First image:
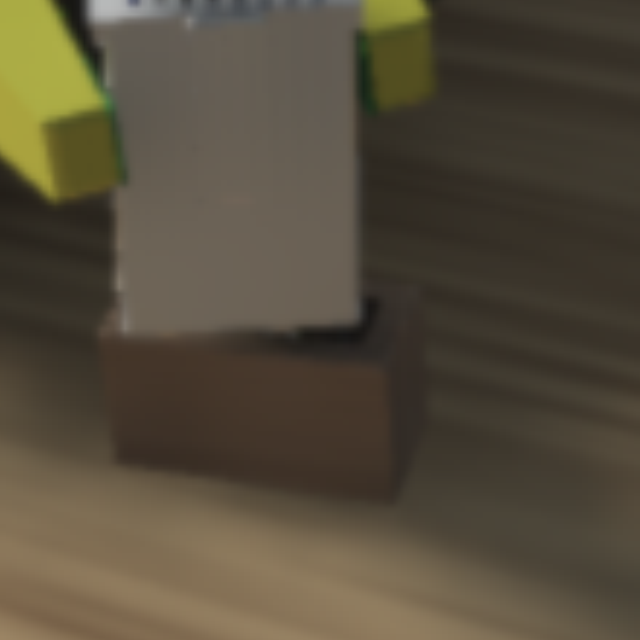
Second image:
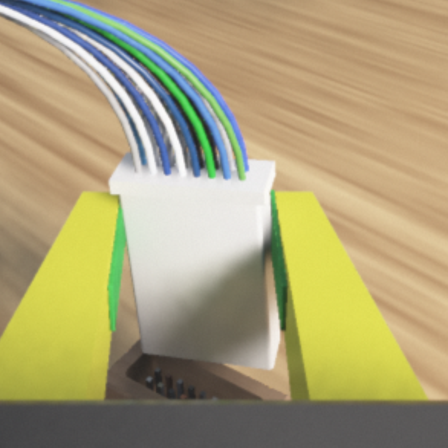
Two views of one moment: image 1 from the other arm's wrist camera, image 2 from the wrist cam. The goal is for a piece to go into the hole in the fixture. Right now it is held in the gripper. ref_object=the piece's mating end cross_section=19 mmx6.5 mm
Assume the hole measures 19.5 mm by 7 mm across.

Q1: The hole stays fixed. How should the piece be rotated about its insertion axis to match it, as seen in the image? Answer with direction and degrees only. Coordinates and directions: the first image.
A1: clockwise 19.8 degrees

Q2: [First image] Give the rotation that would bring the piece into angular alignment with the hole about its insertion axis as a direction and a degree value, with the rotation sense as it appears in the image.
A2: clockwise 19.8 deg

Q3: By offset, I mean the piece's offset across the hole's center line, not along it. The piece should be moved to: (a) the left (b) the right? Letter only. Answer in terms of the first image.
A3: b

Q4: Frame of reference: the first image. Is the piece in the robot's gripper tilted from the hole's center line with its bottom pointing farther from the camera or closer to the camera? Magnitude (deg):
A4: closer, 0.7°

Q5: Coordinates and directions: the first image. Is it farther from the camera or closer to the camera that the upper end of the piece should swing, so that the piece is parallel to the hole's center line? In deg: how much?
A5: closer, 0.7°

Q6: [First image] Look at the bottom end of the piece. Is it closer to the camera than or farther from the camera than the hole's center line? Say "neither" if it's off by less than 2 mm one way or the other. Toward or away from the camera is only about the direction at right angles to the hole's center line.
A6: closer

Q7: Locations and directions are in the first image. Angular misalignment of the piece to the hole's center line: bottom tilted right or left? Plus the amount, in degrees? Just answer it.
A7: left, 2.3°

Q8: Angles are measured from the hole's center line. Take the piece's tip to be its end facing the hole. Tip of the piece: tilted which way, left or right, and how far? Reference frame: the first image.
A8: 2.3° to the left

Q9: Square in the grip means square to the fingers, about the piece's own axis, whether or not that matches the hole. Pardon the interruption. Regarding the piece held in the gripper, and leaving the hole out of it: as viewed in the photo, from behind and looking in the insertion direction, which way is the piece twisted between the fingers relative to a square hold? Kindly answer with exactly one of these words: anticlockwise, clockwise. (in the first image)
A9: clockwise

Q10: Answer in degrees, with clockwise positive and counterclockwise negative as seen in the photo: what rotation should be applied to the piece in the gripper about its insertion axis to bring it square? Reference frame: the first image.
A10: -15.0°
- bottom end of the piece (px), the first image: [239, 309]
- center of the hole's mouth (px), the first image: [259, 308]
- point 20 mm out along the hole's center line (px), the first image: [241, 102]
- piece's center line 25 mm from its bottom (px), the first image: [227, 39]
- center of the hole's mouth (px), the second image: [192, 386]
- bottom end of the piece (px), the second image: [211, 345]
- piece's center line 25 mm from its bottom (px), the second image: [194, 197]
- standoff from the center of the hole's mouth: 3.3 mm
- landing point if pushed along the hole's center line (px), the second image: [212, 363]
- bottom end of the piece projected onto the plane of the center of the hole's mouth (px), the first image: [242, 342]
